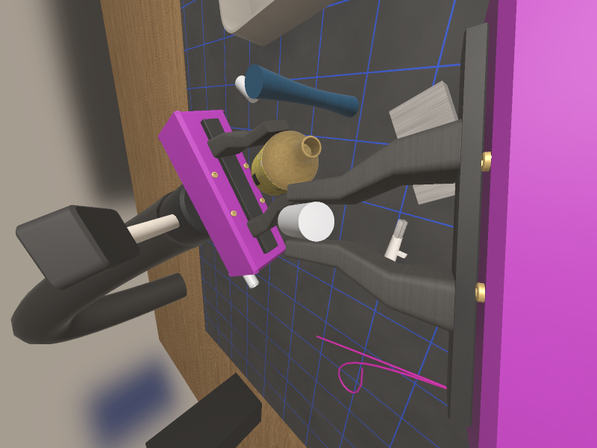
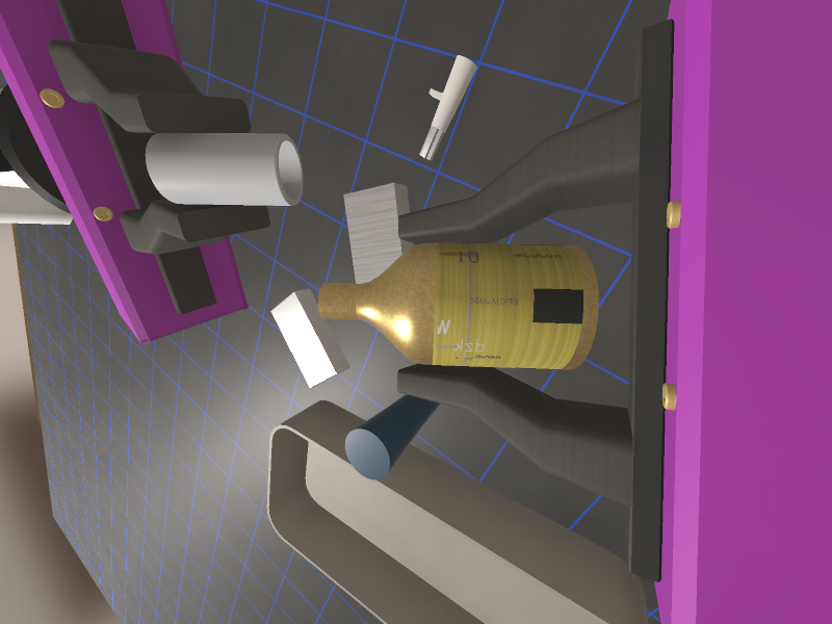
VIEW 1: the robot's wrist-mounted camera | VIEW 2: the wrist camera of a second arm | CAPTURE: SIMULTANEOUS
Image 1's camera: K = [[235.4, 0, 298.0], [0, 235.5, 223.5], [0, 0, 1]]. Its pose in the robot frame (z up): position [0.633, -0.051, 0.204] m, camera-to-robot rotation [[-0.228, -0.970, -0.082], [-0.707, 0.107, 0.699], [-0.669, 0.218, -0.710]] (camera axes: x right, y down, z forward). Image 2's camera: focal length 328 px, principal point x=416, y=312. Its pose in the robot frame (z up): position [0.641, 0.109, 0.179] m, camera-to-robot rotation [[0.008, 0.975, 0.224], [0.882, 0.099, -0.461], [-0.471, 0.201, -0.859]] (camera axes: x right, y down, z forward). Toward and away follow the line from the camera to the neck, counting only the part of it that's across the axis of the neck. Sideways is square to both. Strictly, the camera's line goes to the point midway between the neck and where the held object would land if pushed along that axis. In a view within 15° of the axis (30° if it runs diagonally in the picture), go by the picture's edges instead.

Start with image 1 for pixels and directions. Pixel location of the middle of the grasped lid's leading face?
x=292, y=220
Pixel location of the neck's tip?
x=311, y=146
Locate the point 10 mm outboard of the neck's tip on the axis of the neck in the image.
x=319, y=141
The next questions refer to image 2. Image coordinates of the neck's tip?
x=324, y=300
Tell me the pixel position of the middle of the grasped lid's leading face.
x=291, y=171
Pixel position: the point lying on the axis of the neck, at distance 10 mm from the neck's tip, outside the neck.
x=294, y=299
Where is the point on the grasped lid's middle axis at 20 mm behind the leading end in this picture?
x=213, y=170
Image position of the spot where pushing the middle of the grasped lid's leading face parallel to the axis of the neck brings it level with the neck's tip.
x=291, y=171
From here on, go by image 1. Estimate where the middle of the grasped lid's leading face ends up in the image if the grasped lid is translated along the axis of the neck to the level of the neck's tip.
x=292, y=220
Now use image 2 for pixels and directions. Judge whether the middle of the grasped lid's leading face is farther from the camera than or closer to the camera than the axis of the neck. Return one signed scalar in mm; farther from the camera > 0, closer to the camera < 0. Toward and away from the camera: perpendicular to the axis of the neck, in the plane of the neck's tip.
-21.8
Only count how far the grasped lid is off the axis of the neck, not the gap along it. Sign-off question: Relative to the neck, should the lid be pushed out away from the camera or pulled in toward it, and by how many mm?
Out away from the camera, 21.8 mm
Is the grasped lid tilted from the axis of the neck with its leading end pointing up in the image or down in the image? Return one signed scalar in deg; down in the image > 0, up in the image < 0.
0
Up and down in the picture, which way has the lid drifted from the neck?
Up
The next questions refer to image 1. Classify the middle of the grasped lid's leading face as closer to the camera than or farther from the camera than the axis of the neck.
closer
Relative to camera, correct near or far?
Far
